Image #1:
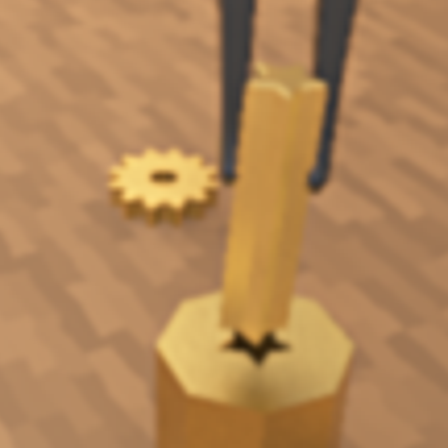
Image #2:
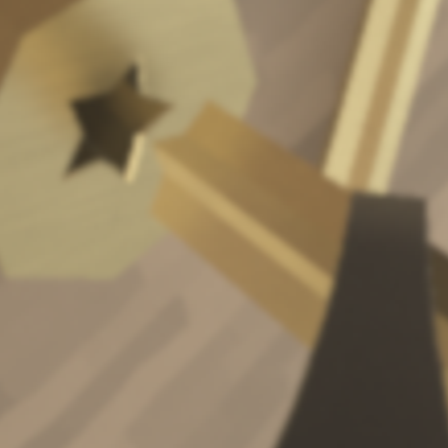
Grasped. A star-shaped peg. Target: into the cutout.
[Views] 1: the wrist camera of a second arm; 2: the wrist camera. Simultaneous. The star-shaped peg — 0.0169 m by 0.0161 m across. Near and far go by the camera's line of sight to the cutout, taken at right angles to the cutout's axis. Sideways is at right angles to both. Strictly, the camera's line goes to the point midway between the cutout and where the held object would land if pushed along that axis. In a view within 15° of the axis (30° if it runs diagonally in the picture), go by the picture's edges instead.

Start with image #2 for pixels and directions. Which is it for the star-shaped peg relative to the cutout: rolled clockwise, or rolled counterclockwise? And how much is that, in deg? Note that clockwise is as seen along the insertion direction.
2.7 deg counterclockwise
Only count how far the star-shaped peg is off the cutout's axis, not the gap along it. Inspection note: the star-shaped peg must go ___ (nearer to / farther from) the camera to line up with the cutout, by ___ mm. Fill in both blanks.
Nearer to, 6.1 mm
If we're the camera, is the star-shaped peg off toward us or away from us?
away from us
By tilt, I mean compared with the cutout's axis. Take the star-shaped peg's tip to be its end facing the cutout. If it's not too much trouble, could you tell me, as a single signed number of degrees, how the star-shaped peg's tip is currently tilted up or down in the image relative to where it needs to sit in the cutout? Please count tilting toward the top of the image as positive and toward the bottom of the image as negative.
-2.4°
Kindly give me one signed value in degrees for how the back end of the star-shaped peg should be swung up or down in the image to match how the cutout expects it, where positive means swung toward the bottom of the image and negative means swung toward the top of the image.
+2.4°
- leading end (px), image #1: [251, 323]
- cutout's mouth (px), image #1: [255, 340]
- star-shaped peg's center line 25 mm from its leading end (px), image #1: [262, 239]
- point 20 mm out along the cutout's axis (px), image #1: [260, 277]
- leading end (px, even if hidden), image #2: [189, 158]
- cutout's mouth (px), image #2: [116, 124]
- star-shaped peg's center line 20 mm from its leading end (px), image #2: [271, 218]
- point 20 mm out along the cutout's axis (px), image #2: [186, 187]
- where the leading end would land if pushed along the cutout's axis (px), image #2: [152, 126]
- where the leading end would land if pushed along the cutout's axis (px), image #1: [248, 357]
